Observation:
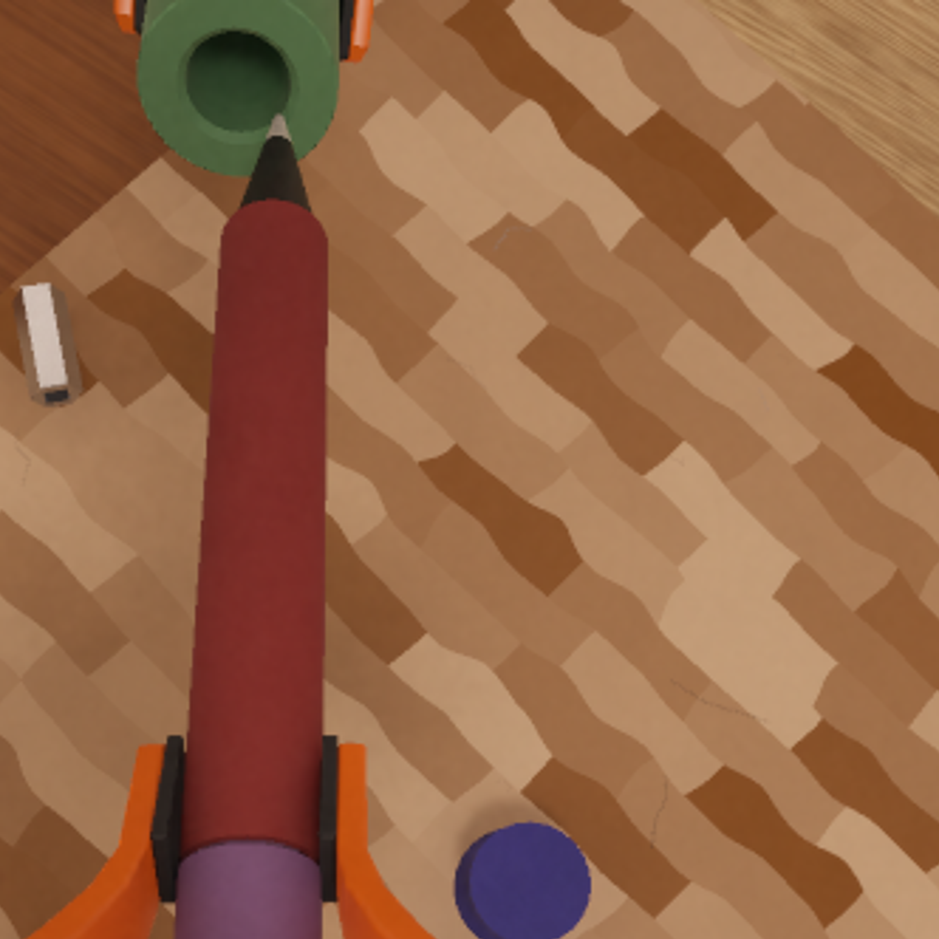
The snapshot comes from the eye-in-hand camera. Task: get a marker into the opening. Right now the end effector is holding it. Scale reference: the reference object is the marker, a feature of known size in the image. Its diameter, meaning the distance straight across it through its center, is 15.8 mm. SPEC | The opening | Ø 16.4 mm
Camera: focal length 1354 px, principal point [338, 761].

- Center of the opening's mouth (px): [237, 88]
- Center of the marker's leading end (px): [279, 119]
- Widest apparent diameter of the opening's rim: 108 px
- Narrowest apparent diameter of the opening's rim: 98 px
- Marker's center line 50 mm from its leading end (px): [270, 346]
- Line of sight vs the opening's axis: 32 degrees
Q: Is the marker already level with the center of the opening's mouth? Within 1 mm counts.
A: Yes
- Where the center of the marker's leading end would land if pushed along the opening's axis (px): [279, 118]
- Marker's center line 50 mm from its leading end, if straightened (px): [267, 335]
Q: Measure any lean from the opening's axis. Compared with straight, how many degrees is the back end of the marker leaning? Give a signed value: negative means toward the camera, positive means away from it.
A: +2°
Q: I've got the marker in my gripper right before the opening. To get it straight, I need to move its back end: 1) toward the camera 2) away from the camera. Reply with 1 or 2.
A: 1
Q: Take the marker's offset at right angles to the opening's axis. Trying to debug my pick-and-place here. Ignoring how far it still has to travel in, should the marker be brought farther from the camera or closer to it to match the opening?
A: Closer
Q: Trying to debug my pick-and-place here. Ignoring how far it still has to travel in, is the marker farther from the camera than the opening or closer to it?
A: Farther
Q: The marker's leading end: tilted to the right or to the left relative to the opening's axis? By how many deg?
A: Left, 1 degree
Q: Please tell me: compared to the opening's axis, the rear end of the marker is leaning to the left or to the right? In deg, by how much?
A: Right, 1 degree
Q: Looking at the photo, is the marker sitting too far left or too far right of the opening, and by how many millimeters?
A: Too far right, 6.7 mm
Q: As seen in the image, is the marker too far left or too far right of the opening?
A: Too far right
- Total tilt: 2 degrees
